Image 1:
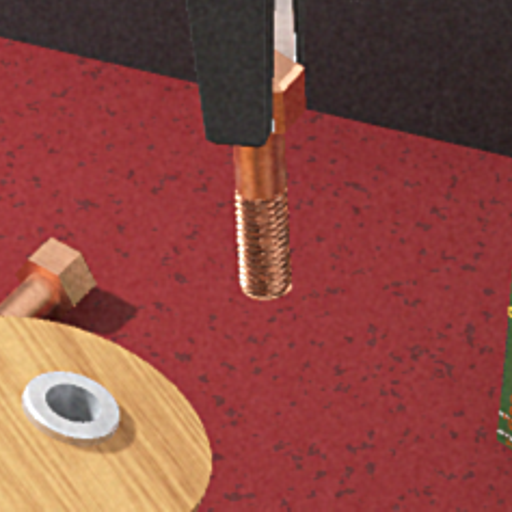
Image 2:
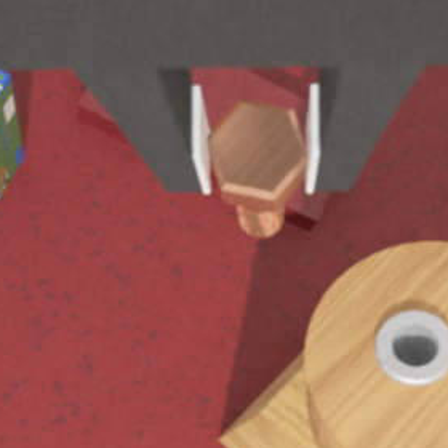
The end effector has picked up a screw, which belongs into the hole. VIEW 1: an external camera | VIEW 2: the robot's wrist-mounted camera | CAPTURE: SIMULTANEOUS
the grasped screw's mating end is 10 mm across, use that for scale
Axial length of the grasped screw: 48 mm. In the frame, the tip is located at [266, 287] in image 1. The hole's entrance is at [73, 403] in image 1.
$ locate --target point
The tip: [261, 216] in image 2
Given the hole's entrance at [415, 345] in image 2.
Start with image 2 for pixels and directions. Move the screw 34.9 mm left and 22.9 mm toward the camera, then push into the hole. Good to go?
Not yet. That move goes the wrong way. Swing the screw's tail end 4° left and 20° away from the camera, pivoting on its tip. Shift the screw 34.9 mm right and 22.9 mm toward the camera. Then push it straight in.
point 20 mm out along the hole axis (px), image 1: [104, 318]
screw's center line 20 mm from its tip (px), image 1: [261, 198]
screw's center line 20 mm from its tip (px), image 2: [259, 192]
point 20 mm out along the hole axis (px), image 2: [424, 303]
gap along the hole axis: 17.1 mm
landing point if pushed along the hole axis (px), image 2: [266, 257]
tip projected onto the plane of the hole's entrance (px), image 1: [239, 356]

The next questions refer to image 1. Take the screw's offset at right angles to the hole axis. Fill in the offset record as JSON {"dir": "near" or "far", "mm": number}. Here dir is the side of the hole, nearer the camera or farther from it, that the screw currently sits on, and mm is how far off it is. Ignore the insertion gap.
{"dir": "far", "mm": 32.7}

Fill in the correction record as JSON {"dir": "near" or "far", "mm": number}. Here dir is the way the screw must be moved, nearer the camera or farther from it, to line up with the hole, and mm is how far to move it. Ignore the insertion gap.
{"dir": "near", "mm": 32.7}

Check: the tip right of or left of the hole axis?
right

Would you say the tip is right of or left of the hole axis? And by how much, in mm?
right, 26.0 mm

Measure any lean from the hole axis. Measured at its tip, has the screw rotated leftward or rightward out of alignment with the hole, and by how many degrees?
Rightward, 21°

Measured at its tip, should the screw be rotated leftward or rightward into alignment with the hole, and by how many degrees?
Leftward, 21°
